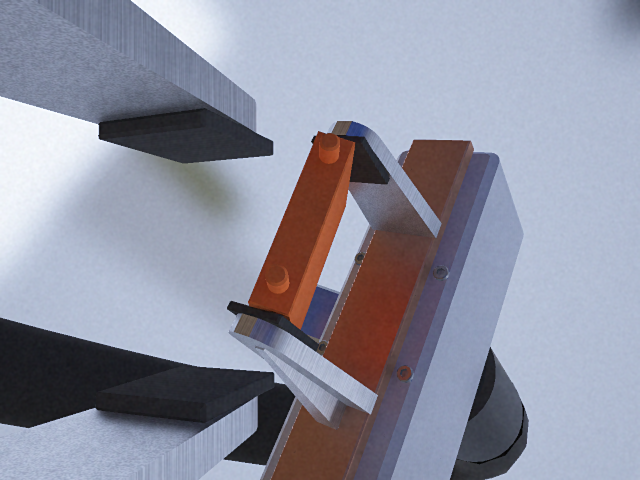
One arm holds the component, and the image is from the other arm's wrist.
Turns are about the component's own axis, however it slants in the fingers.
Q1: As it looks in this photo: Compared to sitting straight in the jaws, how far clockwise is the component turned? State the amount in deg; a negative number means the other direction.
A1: -3.7
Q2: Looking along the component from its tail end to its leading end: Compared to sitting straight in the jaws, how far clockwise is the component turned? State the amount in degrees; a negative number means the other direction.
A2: 3.7
